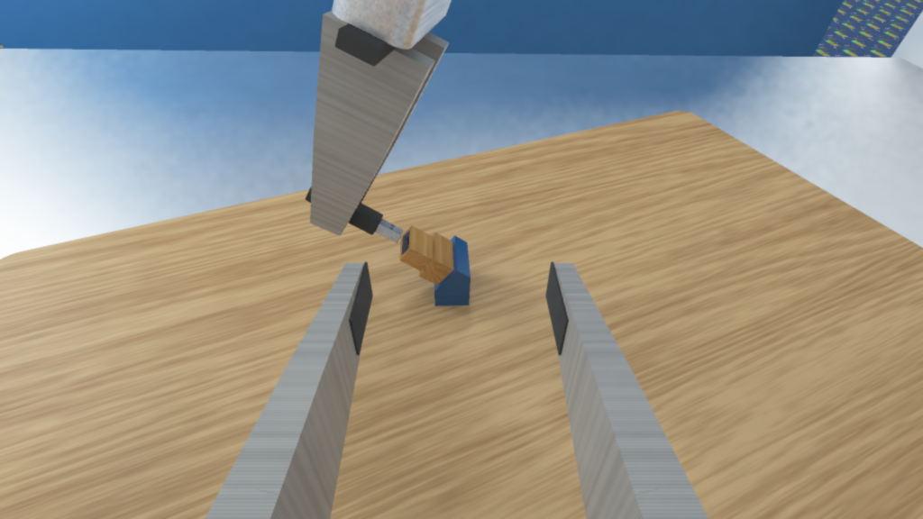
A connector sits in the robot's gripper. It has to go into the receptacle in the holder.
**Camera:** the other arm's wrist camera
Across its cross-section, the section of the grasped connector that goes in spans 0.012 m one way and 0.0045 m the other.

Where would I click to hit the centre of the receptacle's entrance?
[405, 242]

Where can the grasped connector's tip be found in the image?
[400, 236]

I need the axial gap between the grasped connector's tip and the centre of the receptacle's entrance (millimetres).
4.1

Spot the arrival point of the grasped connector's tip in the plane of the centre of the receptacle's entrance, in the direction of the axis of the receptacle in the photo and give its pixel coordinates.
[407, 239]

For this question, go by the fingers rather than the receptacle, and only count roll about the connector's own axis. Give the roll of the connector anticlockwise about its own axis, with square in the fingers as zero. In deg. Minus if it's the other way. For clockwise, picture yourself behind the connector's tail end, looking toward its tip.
21.6

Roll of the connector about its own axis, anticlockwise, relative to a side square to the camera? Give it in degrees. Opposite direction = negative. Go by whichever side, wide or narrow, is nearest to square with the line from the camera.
-15.9

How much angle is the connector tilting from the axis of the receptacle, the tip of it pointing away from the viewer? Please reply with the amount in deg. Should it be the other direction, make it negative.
-17.0

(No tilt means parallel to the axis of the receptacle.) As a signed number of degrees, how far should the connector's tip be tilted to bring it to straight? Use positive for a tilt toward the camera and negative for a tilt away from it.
-17.0°

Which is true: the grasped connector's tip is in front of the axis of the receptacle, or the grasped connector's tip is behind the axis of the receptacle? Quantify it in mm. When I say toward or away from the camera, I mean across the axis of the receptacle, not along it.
0.1 mm in front

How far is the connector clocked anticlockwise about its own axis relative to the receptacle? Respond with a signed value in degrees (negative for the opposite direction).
21.6

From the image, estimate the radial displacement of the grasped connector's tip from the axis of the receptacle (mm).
1.5
